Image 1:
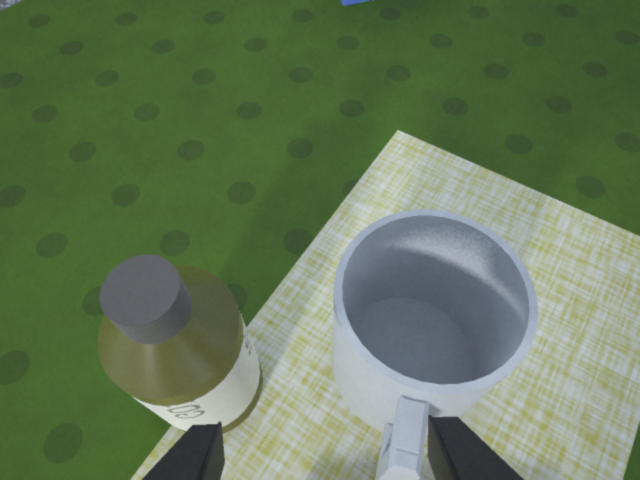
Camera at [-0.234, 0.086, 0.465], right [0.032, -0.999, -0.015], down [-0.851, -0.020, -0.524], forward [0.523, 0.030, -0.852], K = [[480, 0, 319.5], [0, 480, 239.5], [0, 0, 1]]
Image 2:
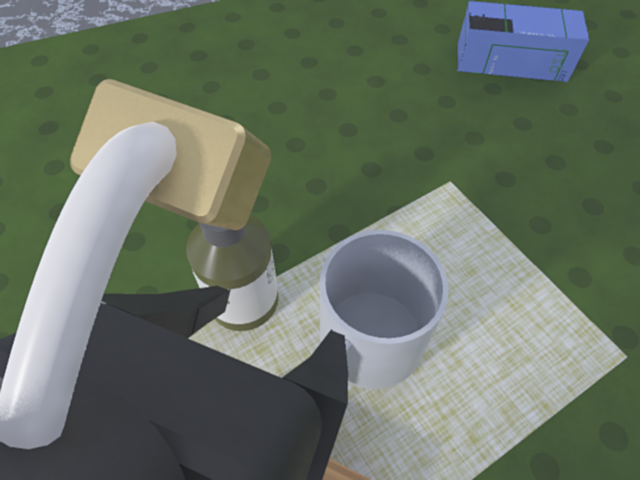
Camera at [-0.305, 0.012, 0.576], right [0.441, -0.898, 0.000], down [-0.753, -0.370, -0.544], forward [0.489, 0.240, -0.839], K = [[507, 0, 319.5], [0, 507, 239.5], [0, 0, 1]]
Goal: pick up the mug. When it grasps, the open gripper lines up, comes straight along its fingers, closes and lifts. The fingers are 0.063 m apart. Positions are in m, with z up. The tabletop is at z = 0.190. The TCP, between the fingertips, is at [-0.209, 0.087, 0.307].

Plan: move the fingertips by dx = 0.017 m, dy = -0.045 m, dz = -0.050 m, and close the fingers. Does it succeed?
Yes.
